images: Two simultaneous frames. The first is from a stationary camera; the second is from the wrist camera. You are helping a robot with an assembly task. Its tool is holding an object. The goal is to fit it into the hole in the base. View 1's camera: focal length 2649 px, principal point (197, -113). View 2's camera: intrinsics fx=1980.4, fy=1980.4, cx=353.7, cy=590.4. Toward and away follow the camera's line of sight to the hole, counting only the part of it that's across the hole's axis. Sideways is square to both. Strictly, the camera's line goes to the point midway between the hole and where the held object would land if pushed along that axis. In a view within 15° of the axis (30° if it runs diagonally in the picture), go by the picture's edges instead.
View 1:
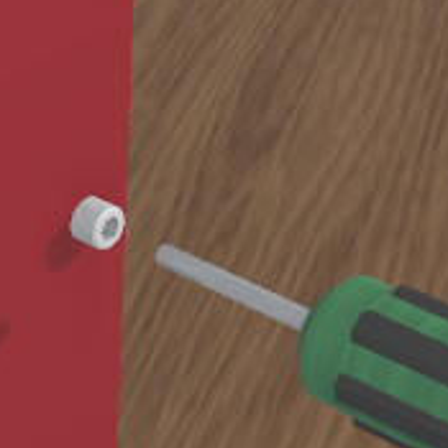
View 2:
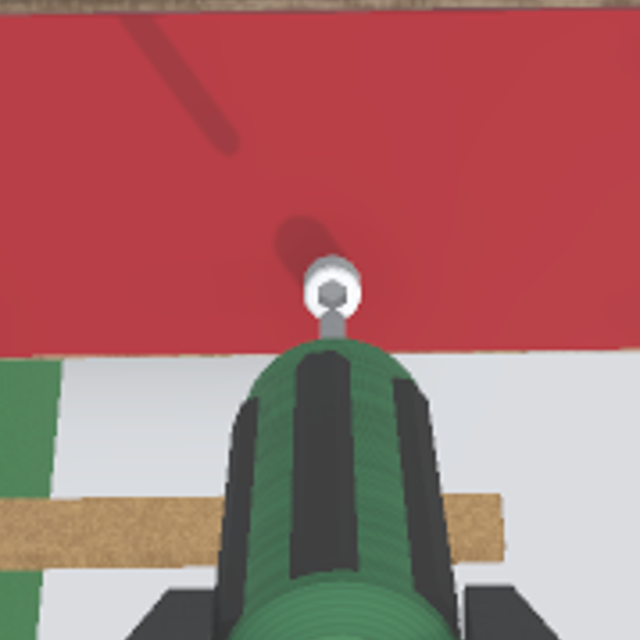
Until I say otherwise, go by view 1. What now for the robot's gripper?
It's lined up and straight, so push it straight in.
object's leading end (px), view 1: (161, 253)
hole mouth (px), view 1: (110, 229)
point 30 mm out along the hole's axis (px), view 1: (257, 299)
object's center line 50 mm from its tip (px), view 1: (424, 375)
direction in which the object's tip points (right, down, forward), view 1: [-0.75, -0.26, 0.61]
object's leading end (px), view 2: (332, 321)
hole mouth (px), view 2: (332, 295)
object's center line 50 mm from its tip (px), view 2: (336, 480)
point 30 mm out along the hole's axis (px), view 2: (333, 374)
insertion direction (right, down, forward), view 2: [-0.01, -0.43, 0.90]
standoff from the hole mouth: 10.7 mm
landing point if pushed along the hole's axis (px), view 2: (332, 295)
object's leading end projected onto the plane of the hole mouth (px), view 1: (110, 229)

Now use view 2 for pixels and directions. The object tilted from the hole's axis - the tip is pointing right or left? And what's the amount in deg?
0°

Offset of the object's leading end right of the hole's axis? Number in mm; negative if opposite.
0.0

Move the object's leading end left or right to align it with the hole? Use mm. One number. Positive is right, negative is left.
0.0
